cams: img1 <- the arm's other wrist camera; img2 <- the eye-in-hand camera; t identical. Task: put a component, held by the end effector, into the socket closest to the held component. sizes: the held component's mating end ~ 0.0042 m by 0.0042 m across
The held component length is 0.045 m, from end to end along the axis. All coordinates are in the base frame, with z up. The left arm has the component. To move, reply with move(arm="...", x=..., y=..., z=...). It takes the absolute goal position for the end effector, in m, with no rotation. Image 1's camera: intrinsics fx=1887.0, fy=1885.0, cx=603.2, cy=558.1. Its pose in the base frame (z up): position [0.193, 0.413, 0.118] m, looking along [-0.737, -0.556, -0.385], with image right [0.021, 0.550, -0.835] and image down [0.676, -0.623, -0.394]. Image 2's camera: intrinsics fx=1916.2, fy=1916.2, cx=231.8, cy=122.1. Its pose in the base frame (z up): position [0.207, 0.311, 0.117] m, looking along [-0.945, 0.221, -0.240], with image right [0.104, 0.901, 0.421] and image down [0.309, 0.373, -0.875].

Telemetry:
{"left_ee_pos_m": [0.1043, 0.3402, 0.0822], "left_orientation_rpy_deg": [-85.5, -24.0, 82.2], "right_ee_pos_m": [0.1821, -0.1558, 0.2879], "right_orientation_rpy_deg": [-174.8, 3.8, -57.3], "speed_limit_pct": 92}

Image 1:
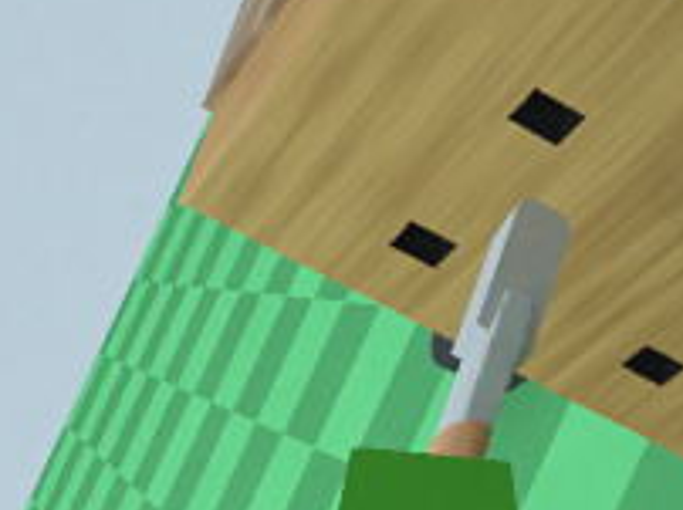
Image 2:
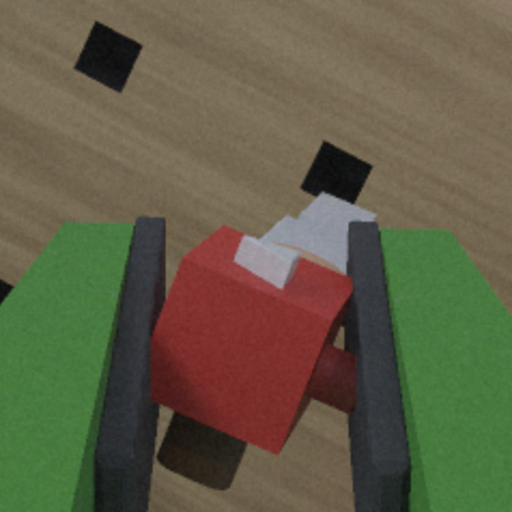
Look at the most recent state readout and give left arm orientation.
[-85.5, -24.0, 82.2]
